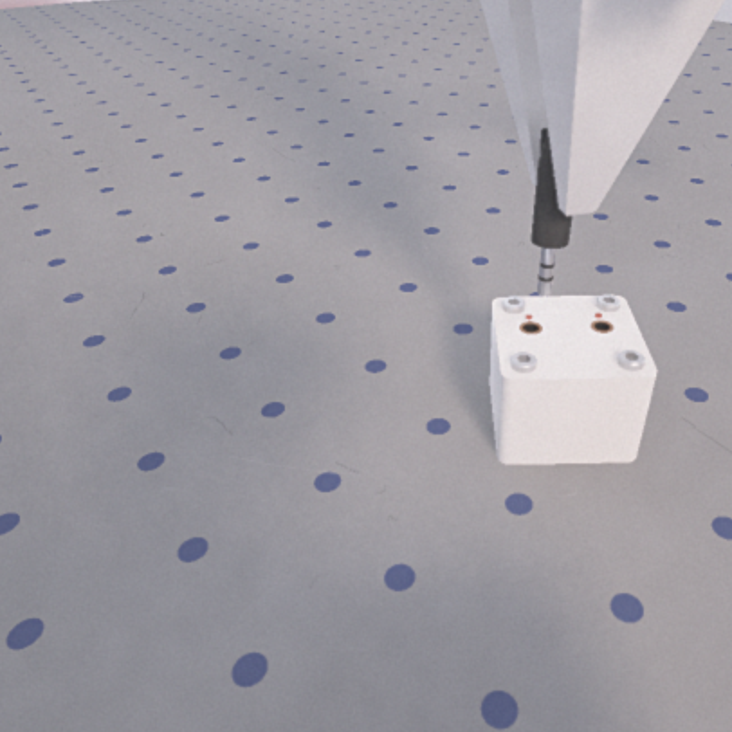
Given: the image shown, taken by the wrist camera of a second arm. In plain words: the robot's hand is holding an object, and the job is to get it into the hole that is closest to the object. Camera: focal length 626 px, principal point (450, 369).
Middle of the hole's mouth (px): (531, 327)
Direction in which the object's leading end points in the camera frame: [-0.01, 0.80, 0.60]
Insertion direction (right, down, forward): [0.01, 0.79, 0.62]
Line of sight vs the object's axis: 61°
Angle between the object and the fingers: 3°
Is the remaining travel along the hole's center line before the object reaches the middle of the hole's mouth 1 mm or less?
No
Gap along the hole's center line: 10.2 mm
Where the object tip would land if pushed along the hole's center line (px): (540, 328)
